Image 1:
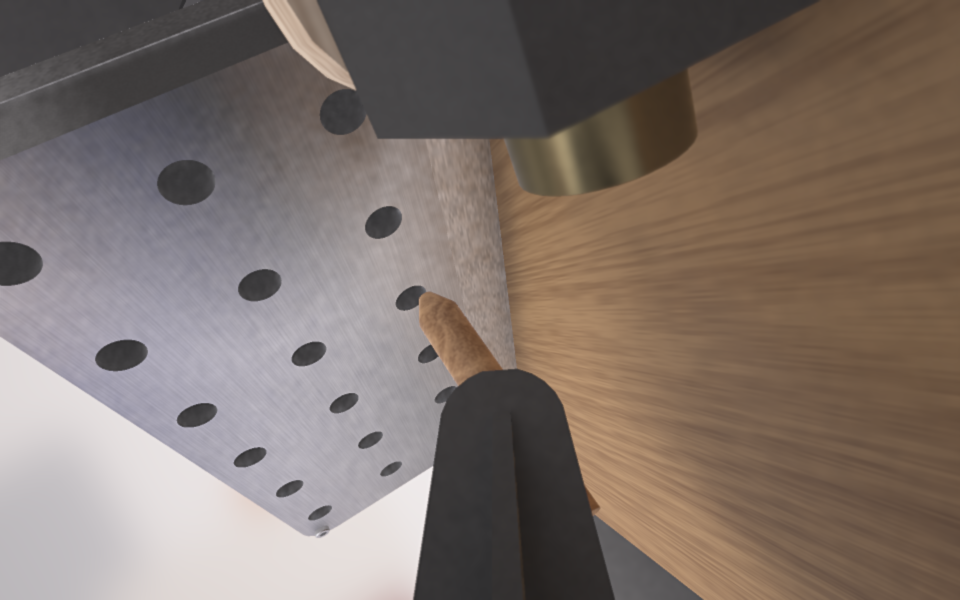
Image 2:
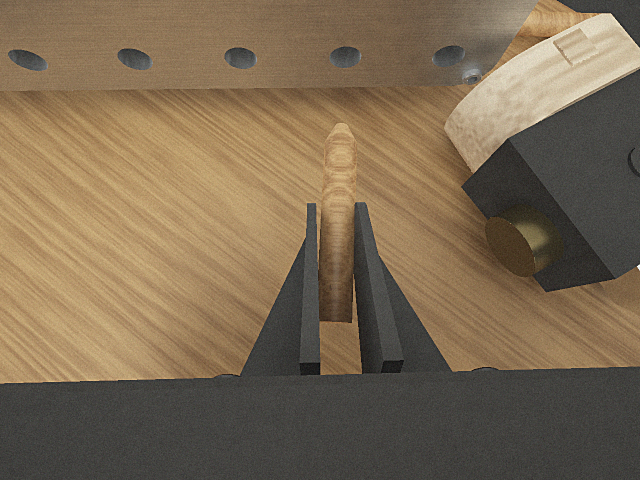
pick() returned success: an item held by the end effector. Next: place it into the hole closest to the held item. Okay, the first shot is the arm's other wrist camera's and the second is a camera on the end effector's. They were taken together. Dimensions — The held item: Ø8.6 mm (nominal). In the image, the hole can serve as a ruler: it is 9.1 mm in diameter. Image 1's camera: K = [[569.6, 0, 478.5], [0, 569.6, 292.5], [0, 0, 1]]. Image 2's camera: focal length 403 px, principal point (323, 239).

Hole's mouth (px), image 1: (383, 222)
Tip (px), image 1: (426, 297)
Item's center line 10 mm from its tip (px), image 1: (450, 333)
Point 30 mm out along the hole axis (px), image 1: (449, 314)
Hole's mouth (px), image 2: (345, 57)
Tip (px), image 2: (341, 126)
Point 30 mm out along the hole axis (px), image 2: (349, 155)
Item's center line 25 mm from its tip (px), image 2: (338, 215)
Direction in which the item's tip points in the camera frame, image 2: [0.05, -0.97, 0.24]
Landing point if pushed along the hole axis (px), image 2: (338, 54)
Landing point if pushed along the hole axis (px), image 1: (380, 231)

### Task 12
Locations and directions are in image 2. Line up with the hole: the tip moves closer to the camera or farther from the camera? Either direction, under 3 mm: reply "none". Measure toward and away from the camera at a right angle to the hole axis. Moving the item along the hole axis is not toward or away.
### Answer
none

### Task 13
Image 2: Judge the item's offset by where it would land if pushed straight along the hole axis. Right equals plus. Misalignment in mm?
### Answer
-2 mm

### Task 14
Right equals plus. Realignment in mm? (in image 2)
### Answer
2 mm

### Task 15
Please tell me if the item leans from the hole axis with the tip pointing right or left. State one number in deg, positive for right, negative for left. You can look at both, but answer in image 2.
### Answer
4

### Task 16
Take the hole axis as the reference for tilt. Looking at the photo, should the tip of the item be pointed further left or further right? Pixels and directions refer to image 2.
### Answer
It should be pointed further left.

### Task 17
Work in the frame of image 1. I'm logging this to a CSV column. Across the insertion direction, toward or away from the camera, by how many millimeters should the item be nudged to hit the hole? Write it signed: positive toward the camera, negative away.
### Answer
2
